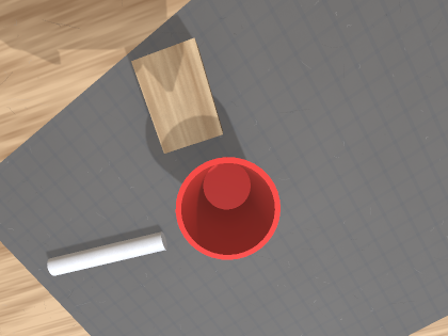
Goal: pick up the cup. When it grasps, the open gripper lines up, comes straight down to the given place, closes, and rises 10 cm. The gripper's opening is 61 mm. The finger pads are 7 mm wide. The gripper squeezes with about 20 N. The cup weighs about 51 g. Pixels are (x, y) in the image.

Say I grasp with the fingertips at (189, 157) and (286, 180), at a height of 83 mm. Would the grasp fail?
Yes
